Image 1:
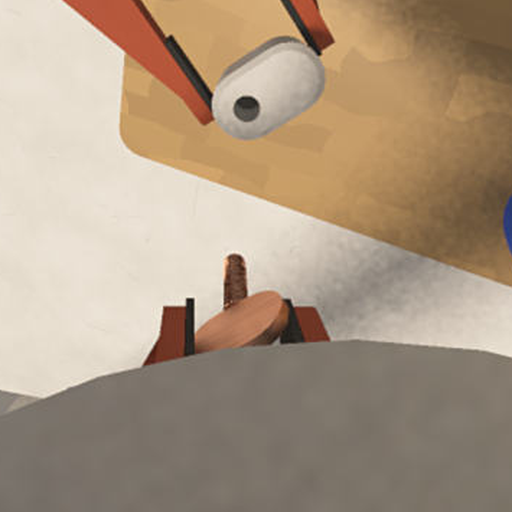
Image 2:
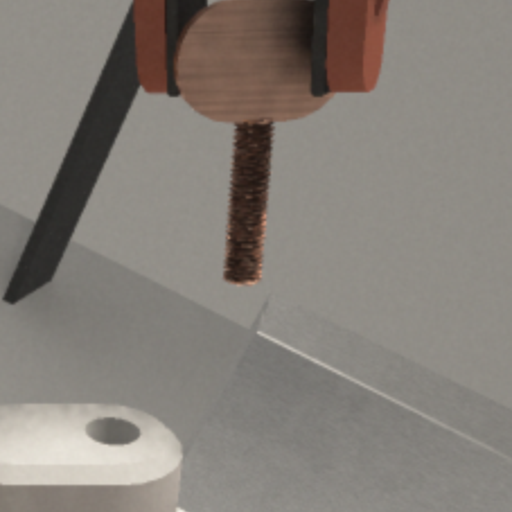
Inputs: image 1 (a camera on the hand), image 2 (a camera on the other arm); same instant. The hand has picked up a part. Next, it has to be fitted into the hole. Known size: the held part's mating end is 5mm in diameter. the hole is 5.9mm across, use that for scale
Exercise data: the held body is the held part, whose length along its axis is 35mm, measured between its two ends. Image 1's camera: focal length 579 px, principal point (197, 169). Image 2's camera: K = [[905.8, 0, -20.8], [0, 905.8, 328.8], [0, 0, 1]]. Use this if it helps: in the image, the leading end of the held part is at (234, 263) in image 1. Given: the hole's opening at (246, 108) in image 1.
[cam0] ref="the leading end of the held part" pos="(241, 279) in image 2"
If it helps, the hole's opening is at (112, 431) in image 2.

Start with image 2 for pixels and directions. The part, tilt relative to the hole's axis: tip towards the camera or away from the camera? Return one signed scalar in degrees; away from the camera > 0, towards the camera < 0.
-1

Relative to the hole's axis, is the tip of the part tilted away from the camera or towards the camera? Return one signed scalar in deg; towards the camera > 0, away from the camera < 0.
1

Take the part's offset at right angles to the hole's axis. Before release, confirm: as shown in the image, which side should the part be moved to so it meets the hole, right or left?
Left

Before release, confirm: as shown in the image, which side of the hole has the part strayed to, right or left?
Right

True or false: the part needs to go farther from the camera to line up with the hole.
False

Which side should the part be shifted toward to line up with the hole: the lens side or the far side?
the lens side

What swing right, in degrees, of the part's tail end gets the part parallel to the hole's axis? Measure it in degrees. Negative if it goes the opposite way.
2

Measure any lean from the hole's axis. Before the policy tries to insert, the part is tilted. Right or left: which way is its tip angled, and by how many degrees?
Right, 2 degrees
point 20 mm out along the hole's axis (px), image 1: (245, 129)
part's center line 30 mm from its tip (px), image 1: (237, 341)
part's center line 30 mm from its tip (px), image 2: (261, 37)
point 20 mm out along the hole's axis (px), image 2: (124, 253)
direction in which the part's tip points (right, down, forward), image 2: [0.03, 0.92, 0.38]
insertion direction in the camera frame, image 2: [0.00, 0.91, 0.40]
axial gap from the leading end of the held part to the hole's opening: 7.3 mm
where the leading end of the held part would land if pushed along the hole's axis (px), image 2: (235, 330)
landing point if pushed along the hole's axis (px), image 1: (235, 249)
